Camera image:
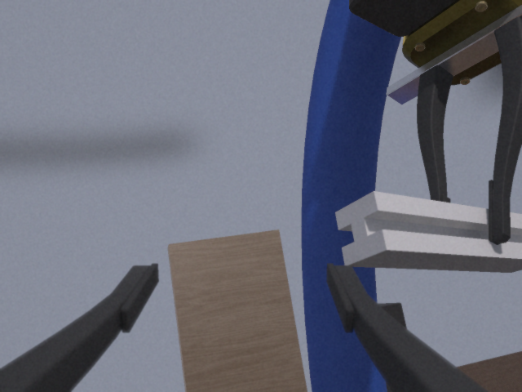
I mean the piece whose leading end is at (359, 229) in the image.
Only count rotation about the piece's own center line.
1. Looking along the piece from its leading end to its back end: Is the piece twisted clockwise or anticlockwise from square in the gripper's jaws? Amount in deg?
7° anticlockwise
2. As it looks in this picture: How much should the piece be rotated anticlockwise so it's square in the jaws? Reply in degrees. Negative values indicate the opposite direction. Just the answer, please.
-7
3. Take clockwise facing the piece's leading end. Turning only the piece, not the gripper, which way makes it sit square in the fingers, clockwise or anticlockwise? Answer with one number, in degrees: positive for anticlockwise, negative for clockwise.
-7
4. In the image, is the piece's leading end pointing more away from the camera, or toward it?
Toward
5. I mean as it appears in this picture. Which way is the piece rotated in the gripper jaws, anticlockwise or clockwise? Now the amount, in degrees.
7° anticlockwise
